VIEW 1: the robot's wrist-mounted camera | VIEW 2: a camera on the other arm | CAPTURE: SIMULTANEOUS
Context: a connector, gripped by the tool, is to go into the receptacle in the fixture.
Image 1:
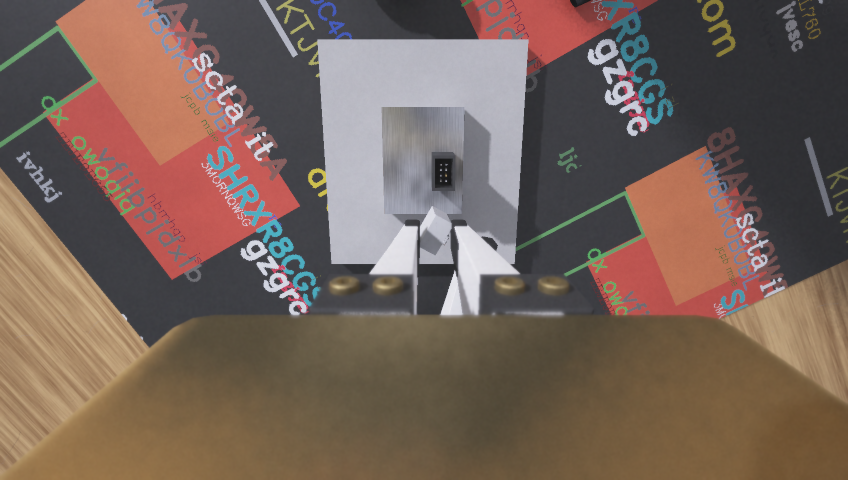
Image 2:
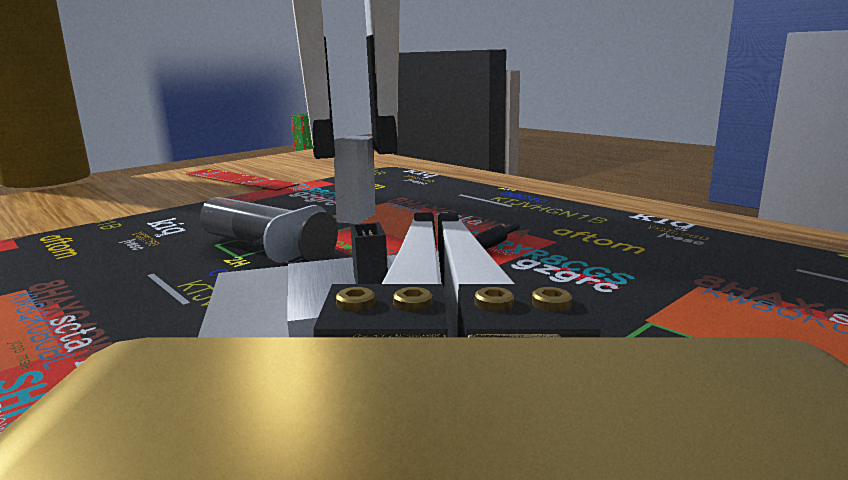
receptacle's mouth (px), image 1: (443, 173)
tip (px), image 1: (432, 222)
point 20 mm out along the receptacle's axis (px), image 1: (446, 179)
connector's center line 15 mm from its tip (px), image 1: (434, 229)
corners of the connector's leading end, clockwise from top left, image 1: (432, 205), (446, 213), (432, 238), (417, 230)
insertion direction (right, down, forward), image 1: [0.00, -0.28, 0.96]
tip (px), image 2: (356, 218)
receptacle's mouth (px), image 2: (367, 229)
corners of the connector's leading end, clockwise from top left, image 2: (336, 222), (353, 212), (375, 214), (359, 224)
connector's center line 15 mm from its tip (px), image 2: (354, 170)
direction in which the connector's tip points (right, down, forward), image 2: [0.00, 0.96, 0.28]
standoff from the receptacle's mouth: 10.3 mm
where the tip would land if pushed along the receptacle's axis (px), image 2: (358, 249)
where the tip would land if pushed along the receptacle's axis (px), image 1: (431, 216)

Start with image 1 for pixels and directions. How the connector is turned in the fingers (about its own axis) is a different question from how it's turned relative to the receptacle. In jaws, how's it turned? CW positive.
+29°

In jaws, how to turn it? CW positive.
-29°

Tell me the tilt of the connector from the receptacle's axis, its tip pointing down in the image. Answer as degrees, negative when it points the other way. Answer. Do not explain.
1

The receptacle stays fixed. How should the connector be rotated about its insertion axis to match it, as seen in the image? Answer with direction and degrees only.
counterclockwise 29 degrees

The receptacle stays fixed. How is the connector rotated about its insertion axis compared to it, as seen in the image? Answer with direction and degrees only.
clockwise 29 degrees

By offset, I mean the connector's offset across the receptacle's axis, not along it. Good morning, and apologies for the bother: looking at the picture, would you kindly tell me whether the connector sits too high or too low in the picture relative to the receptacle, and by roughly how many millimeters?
Too low, by 20.5 mm

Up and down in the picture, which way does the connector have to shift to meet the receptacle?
Up

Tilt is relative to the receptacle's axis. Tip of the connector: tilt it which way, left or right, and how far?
2° to the right

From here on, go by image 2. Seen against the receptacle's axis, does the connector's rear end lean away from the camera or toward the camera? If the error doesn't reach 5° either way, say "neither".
neither
